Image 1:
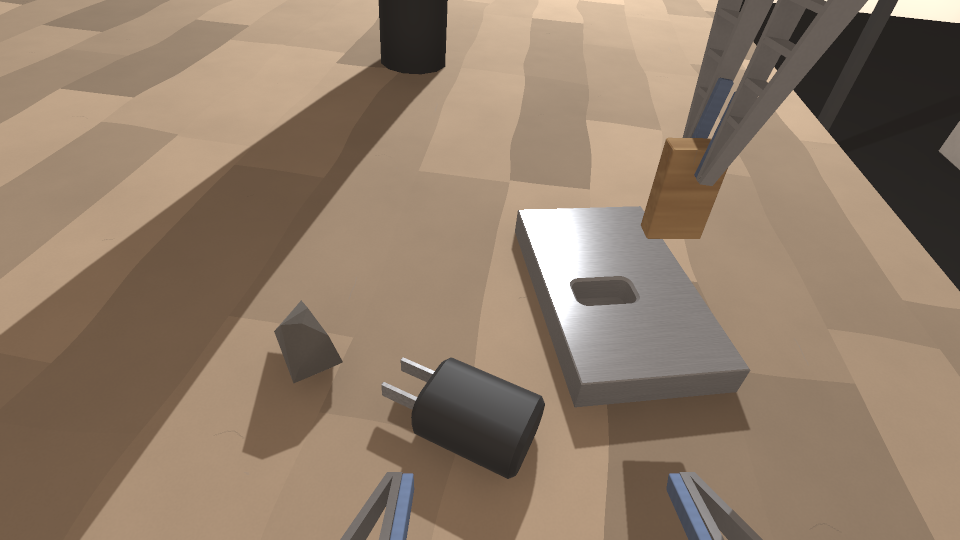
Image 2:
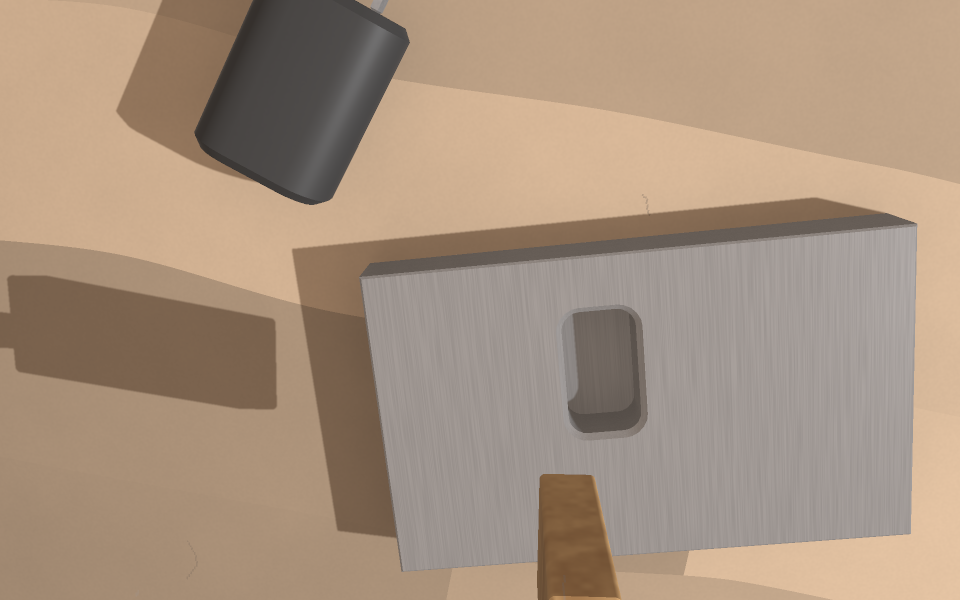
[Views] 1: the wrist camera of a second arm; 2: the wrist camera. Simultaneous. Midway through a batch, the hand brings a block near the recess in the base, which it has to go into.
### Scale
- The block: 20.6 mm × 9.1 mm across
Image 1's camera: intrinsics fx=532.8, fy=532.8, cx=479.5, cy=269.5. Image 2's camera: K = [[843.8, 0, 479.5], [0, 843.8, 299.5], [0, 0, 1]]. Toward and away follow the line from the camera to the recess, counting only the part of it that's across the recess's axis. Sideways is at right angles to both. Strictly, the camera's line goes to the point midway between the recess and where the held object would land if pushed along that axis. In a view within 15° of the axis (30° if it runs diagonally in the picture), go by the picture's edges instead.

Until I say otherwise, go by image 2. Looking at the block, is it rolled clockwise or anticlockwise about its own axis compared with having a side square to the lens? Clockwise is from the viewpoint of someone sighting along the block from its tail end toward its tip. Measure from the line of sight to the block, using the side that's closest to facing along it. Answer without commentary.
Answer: Clockwise
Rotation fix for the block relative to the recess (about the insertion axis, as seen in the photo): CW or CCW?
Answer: CCW
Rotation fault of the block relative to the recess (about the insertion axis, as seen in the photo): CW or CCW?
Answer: CW
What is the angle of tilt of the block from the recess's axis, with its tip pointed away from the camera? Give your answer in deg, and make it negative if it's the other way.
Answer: 2
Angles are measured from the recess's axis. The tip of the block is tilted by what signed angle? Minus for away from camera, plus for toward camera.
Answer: -2°
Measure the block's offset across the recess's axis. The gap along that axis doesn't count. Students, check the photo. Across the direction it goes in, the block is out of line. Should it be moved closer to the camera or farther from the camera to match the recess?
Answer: Closer
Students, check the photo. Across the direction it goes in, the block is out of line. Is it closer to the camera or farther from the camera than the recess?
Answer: Farther
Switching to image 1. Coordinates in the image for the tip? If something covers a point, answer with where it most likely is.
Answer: (669, 232)
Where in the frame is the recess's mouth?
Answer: (604, 290)
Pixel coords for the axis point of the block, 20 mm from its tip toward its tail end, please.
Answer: (685, 186)
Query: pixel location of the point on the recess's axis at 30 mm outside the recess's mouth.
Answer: (621, 235)
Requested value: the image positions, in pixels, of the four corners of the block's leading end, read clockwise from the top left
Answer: (639, 224), (692, 225), (700, 239), (646, 239)
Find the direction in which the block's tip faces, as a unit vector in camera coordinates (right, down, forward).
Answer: [-0.04, 0.75, 0.66]
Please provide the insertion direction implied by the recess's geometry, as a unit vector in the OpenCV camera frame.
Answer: [-0.07, 0.76, 0.65]
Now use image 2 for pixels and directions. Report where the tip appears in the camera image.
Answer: (565, 531)
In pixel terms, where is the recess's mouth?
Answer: (602, 374)
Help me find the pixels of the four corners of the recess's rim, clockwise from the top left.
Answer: (560, 315), (635, 308), (643, 430), (570, 436)
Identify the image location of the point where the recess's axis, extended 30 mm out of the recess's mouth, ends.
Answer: (620, 431)
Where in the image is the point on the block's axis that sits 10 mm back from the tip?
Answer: (569, 562)
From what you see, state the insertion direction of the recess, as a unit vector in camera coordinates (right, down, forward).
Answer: [0.04, -0.25, 0.97]
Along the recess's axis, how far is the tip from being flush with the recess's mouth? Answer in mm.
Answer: 39.4 mm
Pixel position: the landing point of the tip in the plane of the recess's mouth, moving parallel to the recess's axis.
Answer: (553, 435)
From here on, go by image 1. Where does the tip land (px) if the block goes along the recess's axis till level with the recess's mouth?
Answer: (641, 306)
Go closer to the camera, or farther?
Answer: Farther.
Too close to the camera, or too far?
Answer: Too close.
